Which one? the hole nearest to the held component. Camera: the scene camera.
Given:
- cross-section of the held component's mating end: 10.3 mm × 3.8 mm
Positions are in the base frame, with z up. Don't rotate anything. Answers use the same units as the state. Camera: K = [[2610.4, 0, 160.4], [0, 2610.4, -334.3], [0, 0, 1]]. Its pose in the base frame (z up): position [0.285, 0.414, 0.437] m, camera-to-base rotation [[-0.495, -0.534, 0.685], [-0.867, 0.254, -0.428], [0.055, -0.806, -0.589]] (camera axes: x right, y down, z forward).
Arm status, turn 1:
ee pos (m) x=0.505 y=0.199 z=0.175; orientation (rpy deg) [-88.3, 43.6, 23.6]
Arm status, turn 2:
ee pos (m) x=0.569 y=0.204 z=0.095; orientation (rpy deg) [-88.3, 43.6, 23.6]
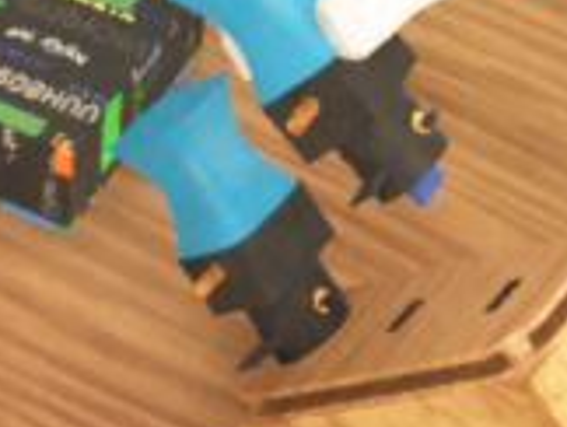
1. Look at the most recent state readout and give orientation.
[-88.3, 43.6, 23.6]

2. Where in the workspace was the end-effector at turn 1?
x=0.505 y=0.199 z=0.175
